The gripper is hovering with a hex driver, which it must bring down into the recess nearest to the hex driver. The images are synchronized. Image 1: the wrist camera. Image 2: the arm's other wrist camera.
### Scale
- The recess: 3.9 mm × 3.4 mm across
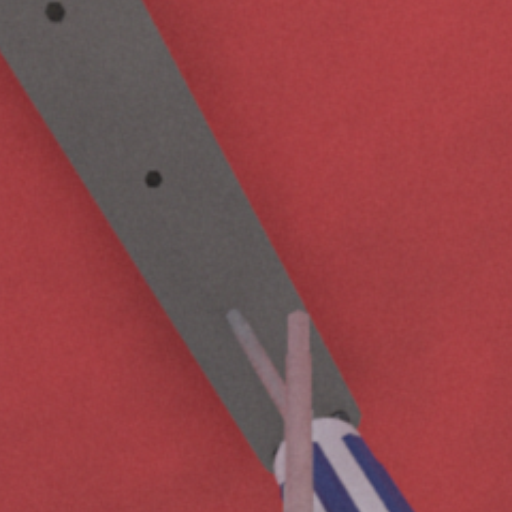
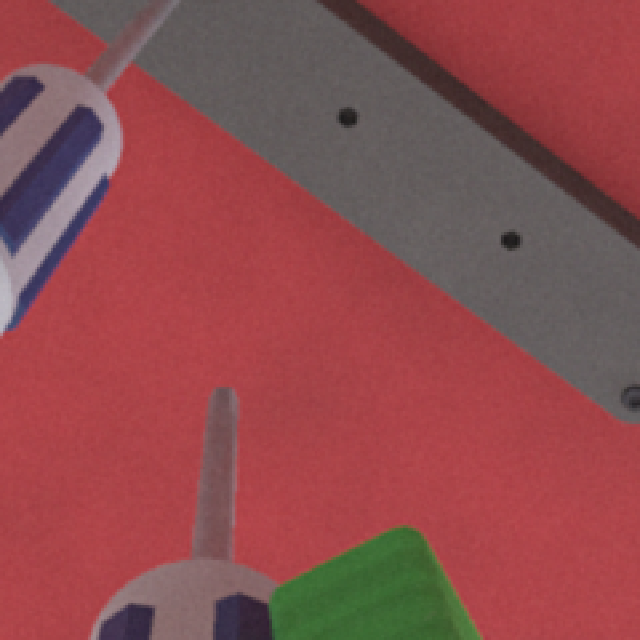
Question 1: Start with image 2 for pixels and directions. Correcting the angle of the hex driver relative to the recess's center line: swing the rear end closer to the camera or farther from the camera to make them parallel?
farther

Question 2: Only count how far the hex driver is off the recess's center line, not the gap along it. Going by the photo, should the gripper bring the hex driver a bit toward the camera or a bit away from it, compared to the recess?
A bit toward the camera, 7.4 mm.

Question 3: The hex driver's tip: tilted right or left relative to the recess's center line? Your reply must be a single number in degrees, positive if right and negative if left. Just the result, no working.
-5

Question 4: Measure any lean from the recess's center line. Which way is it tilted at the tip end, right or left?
left
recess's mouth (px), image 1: [153, 179]
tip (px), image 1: [298, 319]
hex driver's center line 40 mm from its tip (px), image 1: [298, 494]
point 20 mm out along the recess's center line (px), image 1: [172, 212]
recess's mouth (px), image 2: [347, 117]
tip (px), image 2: [223, 398]
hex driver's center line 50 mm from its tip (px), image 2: [211, 561]
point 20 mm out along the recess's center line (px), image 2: [331, 162]
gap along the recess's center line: 80.8 mm
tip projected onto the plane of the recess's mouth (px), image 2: [318, 151]
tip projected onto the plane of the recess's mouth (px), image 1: [186, 159]

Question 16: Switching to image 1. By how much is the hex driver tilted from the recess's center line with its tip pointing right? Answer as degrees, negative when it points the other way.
16
